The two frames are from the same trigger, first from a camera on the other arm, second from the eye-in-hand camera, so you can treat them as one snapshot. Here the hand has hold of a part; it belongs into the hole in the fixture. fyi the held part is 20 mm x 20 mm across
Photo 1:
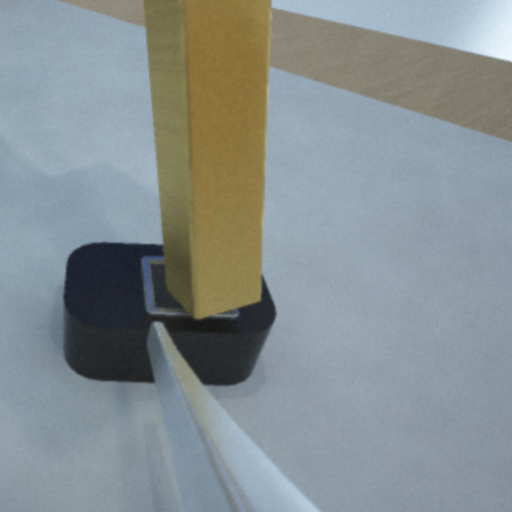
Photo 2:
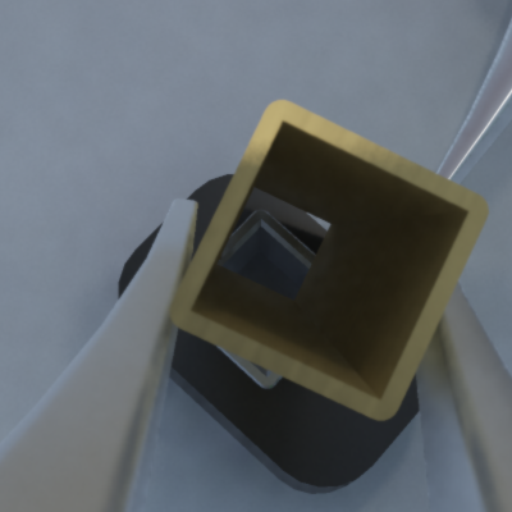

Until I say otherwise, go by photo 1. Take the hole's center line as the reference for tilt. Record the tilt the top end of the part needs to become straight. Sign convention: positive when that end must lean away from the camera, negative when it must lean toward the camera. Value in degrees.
-8°
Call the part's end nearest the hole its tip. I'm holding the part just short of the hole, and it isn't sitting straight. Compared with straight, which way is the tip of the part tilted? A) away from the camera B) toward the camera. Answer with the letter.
B
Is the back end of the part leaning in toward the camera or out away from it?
away
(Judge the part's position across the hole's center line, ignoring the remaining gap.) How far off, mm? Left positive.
-7 mm
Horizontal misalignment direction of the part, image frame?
right
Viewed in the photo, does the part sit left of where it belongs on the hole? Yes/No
No
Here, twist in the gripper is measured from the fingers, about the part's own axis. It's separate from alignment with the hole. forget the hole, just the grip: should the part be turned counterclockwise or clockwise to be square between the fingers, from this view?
counterclockwise
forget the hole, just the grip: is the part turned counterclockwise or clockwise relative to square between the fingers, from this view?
clockwise
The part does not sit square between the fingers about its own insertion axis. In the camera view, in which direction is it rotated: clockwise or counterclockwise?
Clockwise
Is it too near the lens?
Yes
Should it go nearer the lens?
No
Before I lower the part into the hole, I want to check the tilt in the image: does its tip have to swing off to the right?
No
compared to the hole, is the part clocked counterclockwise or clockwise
counterclockwise
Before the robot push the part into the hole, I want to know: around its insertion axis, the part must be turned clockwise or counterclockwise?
Clockwise
